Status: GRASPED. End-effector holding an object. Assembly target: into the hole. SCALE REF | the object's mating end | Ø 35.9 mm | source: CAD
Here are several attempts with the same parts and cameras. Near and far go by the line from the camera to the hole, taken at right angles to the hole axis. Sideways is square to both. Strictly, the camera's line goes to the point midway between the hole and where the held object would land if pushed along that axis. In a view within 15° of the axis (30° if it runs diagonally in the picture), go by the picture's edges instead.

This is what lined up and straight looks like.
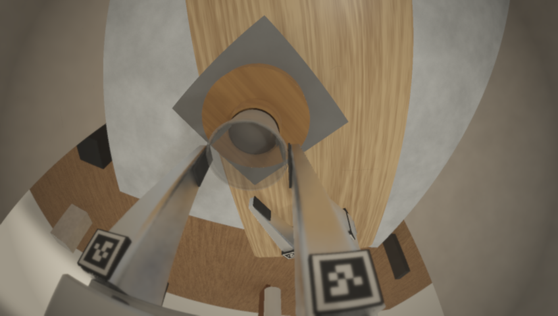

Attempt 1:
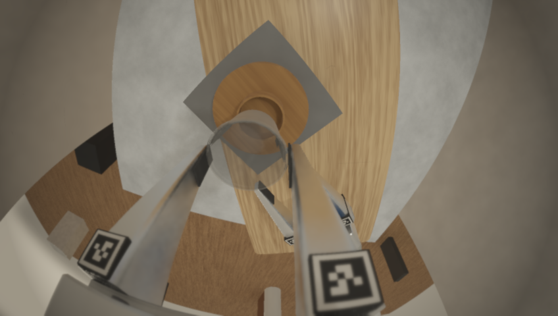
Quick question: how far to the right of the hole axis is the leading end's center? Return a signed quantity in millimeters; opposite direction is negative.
-3

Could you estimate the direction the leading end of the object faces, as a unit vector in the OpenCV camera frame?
[0.01, -0.54, 0.84]

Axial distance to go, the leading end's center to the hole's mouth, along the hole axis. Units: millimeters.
Hard to tell at this size: probably 18 to 36 mm. A closer look would settle it.

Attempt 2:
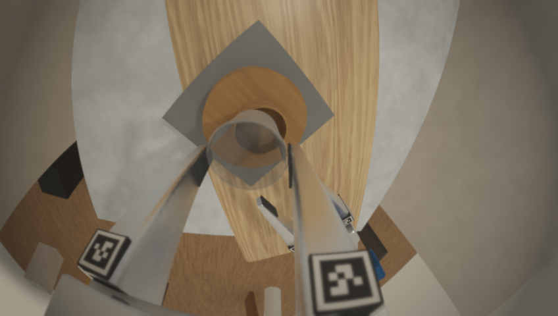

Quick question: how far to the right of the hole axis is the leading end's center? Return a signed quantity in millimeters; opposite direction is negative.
-6

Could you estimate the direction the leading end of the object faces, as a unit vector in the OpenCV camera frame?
[0.01, -0.54, 0.84]

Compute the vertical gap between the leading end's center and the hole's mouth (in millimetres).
5

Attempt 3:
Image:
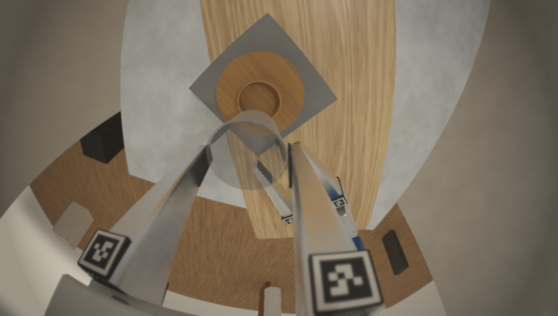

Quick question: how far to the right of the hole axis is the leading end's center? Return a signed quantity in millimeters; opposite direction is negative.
3

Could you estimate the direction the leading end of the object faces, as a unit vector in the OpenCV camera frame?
[0.01, -0.54, 0.84]

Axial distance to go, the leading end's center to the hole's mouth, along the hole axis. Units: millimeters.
Hard to tell at this size: probably 39 to 59 mm. A closer look would settle it.

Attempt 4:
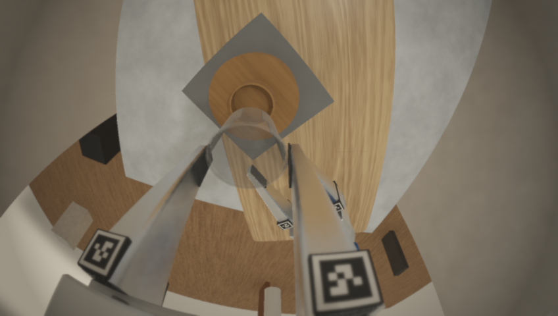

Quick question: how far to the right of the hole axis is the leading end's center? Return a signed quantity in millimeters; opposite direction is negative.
6

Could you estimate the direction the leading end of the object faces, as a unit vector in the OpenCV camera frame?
[-0.05, -0.62, 0.78]

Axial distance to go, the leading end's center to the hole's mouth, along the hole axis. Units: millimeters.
Hard to tell at this size: probably 32 to 51 mm. A closer look would settle it.
